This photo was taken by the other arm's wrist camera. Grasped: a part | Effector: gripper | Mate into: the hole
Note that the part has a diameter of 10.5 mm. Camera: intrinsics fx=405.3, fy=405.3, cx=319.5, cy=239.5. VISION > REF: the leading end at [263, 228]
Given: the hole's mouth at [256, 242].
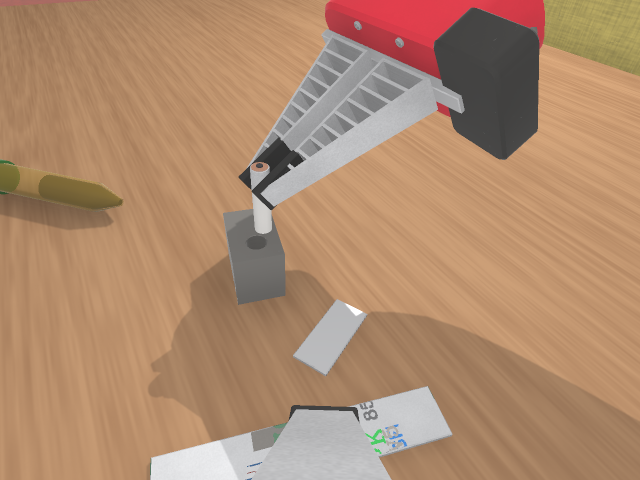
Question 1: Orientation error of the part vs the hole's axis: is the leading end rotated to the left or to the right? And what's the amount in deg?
0°
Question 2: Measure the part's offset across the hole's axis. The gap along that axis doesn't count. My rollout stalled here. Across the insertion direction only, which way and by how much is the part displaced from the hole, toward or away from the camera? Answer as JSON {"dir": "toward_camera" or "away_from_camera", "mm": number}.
{"dir": "away_from_camera", "mm": 2.1}
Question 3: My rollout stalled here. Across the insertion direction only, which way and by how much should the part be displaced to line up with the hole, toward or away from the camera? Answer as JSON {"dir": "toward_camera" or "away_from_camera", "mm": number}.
{"dir": "toward_camera", "mm": 2.1}
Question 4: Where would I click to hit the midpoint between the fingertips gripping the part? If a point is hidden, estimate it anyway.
[254, 193]
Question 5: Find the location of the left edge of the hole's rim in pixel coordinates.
[246, 242]
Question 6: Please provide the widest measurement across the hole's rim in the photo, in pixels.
21 px
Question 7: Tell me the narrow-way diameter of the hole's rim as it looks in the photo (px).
14 px
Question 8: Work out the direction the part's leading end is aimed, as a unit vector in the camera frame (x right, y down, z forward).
[-0.04, 0.75, 0.66]
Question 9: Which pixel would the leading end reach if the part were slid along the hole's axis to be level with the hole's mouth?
[264, 239]
